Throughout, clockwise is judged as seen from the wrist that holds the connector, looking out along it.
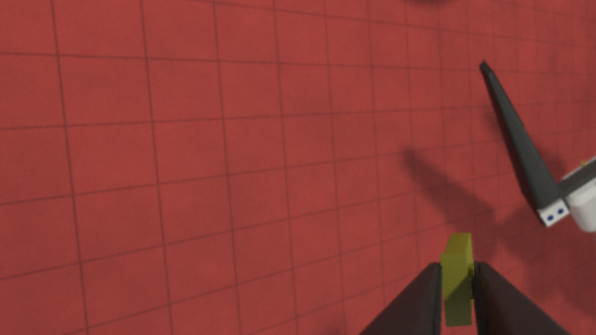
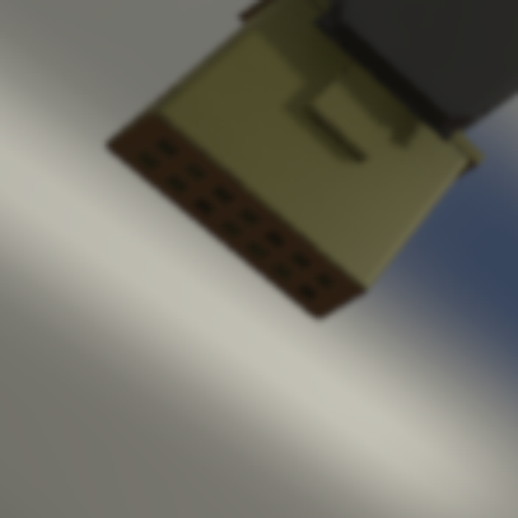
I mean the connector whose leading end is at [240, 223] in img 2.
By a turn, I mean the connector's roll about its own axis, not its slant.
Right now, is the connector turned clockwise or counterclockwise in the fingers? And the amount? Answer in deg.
counterclockwise, 4.9 degrees
